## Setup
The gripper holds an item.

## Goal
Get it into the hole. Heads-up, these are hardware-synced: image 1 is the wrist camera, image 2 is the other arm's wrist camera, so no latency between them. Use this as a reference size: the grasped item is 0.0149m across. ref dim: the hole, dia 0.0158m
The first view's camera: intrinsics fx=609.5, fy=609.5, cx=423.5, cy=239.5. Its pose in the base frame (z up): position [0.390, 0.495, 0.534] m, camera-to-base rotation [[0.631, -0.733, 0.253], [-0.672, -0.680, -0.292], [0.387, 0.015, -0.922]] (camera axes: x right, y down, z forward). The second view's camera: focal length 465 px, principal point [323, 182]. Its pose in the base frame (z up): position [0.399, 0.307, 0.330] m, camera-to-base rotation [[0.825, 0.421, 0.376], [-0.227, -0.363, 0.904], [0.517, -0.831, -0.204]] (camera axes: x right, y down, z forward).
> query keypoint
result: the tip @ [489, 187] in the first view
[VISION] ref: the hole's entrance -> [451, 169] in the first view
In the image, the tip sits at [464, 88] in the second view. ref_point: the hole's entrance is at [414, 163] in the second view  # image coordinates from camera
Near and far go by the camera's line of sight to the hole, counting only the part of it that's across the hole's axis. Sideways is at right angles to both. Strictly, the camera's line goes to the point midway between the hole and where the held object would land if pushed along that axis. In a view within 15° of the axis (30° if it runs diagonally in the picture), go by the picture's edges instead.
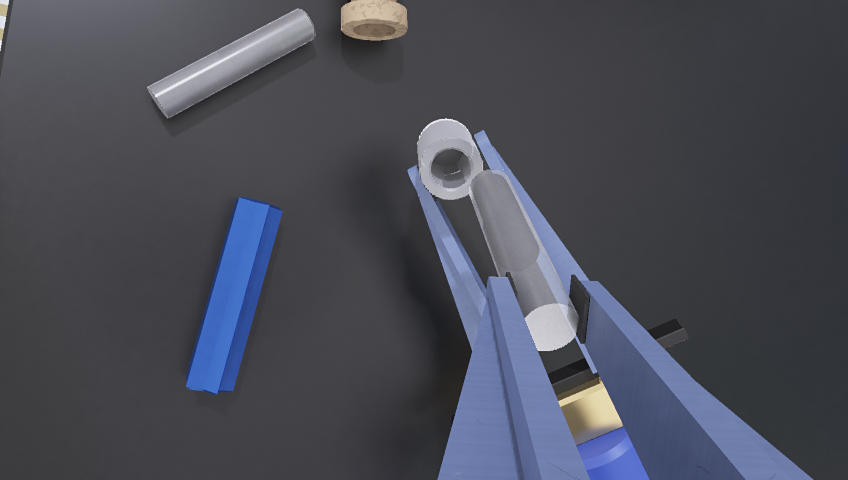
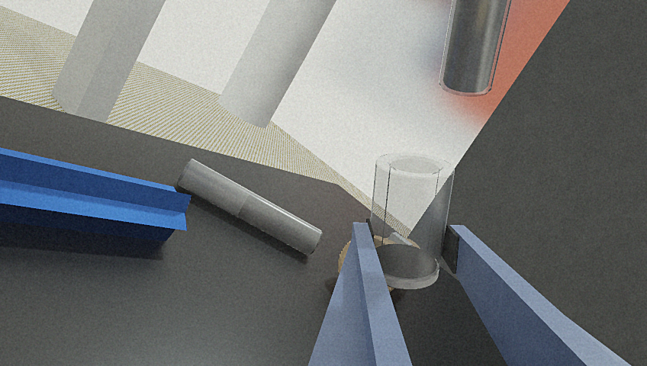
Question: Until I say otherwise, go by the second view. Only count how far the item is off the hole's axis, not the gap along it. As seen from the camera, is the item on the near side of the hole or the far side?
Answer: near
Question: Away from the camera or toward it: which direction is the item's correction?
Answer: Away from the camera.
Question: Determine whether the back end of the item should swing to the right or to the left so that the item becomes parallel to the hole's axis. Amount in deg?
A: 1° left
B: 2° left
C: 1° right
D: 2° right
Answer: B
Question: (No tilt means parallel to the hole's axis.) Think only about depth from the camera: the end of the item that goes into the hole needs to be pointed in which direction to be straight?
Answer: Toward the camera
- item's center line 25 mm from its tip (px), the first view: [504, 223]
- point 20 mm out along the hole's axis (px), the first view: [455, 184]
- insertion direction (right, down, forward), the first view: [-0.03, -0.37, 0.93]
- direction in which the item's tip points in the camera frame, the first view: [-0.10, -0.52, 0.85]
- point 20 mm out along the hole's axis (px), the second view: [422, 101]
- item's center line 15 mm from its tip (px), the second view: [474, 35]
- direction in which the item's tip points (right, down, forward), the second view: [-0.03, 0.85, 0.53]
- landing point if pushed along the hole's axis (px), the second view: [451, 170]
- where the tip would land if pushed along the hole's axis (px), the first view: [481, 168]
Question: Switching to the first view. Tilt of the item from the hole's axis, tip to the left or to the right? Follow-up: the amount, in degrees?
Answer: 1° left
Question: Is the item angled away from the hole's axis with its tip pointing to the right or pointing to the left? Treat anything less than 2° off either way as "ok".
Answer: ok
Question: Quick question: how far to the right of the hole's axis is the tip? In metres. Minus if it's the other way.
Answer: 0.0110
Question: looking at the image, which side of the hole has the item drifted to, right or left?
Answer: right
